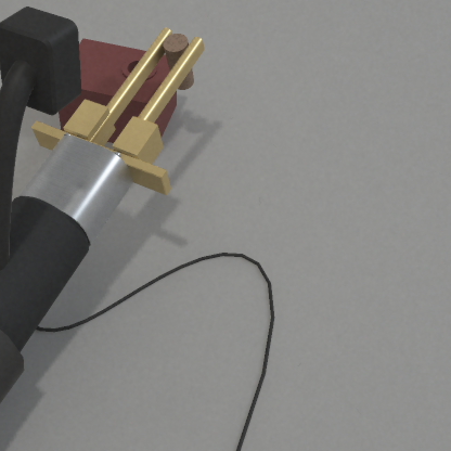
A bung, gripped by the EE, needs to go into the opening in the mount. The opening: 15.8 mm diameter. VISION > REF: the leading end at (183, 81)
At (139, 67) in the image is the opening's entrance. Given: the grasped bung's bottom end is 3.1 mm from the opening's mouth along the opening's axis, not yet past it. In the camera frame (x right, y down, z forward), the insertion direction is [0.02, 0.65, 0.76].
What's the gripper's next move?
Tilt the bung's top 9° right and 7° away from the camera, pivoting on its leading end. Shift the bung 30 mm left and 19 mm away from the camera. Then push it straight in.
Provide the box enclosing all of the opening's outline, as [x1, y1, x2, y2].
[127, 60, 150, 75]
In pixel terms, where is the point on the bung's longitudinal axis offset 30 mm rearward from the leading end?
(176, 49)
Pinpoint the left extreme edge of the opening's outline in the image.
(127, 68)
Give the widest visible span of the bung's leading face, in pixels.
21 px
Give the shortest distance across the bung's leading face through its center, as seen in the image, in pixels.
16 px
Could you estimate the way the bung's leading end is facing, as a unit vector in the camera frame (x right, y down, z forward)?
[0.17, 0.55, 0.82]
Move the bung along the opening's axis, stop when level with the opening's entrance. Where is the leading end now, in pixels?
(183, 85)
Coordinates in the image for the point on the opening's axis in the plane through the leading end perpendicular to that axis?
(138, 64)
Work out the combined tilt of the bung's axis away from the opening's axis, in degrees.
11°
